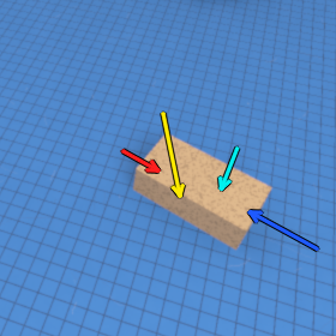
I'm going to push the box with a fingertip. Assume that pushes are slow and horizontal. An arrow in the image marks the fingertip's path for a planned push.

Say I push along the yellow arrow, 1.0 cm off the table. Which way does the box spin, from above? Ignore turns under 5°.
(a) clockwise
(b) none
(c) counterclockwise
c
